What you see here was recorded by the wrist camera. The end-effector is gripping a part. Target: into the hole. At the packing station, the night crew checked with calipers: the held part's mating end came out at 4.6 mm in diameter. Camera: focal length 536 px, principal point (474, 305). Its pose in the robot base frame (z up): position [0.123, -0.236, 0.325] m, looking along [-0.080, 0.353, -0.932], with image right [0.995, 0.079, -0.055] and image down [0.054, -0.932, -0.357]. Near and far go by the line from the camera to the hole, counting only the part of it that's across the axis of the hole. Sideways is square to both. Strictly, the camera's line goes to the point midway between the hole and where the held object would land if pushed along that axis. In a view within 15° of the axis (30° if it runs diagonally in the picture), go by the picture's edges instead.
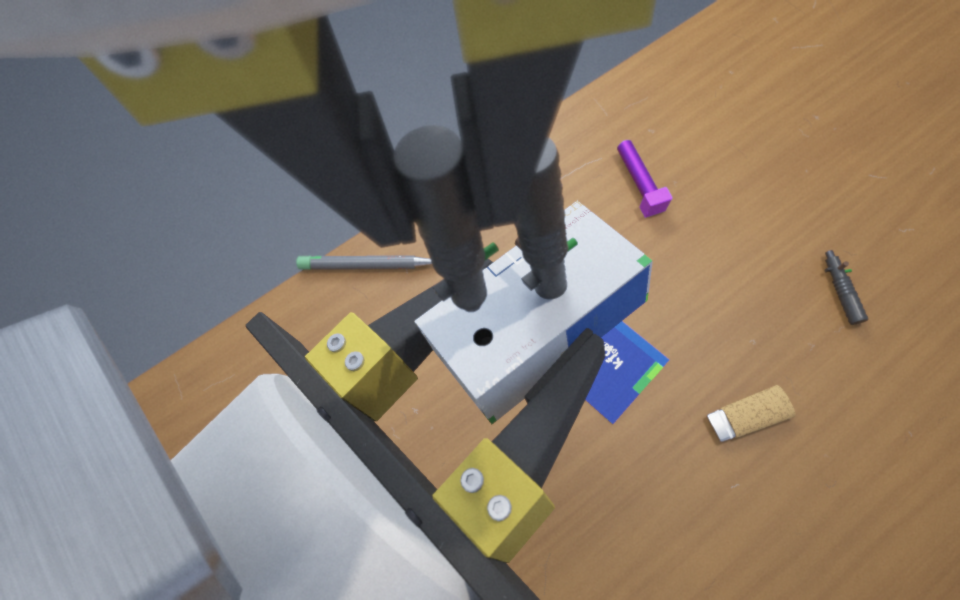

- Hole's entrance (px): (483, 337)
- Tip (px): (471, 303)
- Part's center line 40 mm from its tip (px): (438, 188)
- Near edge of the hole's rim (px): (486, 345)
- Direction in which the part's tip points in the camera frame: [0.12, 0.43, 0.89]
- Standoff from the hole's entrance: 11.3 mm
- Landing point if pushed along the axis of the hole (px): (482, 327)
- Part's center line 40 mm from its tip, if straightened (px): (416, 176)
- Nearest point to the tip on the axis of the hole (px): (472, 314)
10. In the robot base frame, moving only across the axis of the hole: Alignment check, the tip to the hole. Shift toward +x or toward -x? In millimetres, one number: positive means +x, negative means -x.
0.5
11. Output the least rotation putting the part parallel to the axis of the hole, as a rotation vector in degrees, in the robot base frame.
[-4, -5, 0]
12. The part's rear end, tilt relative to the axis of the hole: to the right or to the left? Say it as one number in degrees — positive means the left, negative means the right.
-3
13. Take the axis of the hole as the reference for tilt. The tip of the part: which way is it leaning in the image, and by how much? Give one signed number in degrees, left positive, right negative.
3°
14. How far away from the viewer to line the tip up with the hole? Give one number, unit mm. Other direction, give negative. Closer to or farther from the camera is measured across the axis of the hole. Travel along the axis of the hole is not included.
-2.6
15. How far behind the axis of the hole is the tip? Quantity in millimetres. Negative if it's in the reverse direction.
2.6
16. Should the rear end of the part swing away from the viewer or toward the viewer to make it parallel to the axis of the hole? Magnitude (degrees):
Away, 6°
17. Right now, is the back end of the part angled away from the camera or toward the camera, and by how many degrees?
Toward the camera, 6 degrees
